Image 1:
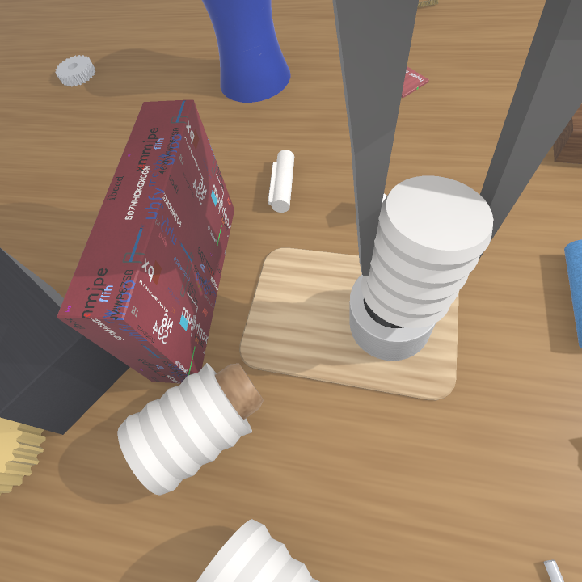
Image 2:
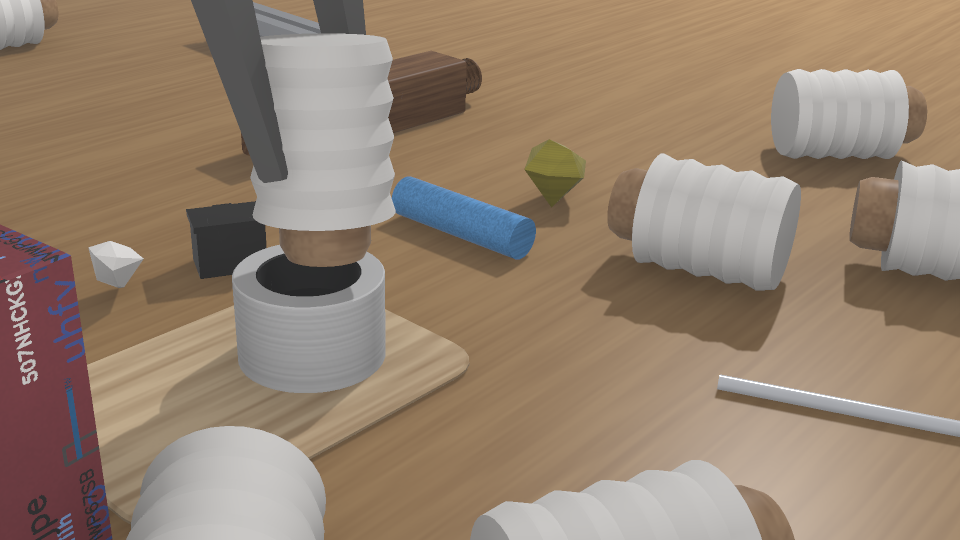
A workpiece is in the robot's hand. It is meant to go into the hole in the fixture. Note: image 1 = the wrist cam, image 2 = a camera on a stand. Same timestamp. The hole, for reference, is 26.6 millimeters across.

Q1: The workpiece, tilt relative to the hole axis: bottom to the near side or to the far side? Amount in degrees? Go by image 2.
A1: Near side, 9°
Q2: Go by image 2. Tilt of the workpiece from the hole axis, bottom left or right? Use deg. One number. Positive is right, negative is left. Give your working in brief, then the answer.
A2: Bottom at [326, 255]
50 mm back along its center line: [318, 59]
If it were straight, that would be at [319, 66]
The difference has a component of 0.3 px left
At about 4.19 px/mm, that's 0.3 / 4.19 = 0.1 mm
Its upper end leans asin(0.1 / 50) = 0° that way
Answer: 0
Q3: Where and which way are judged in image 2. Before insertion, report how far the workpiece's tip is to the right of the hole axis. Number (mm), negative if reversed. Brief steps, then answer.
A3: Bottom at [326, 255], hole at [308, 272]
Gap along the axis ≈ 5.8 mm
Pushed straight in, it lands at [326, 275]
Its miss has a component of 17.8 px right
Scale that way ≈ 3.88 px/mm
Offset = 17.8 / 3.88 = 4.6 mm
Answer: +4.6
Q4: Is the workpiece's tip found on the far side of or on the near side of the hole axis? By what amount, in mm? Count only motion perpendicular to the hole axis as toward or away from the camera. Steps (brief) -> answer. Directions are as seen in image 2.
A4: Image 2: bottom at [326, 255], hole at [308, 272]
Image 1: bottom at [399, 304], hole at [394, 300]
Let g be the gap along the axis, d the offset away from image 2's camera, and s the offset to the right in image 2
s ≈ 4.6 mm
In image 2 it looks 4.1 mm out along the axis: 0.9 g + 0.44 d = 4.1
In image 1 it looks 2.4 mm across the axis (right is positive): 0.57 d + 0.82 s = 2.4
Solving: g = 5.7 mm, d = -2.4 mm
Answer: Near side, 2.4 mm
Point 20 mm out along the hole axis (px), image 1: [399, 277]
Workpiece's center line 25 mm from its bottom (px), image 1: [414, 268]
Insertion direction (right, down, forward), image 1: [0.12, 0.48, 0.87]
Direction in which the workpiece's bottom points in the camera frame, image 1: [-0.01, 0.57, 0.82]
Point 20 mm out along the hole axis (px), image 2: [306, 201]
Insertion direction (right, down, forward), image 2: [-0.03, 0.90, 0.44]
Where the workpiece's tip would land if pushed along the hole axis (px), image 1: [398, 310]
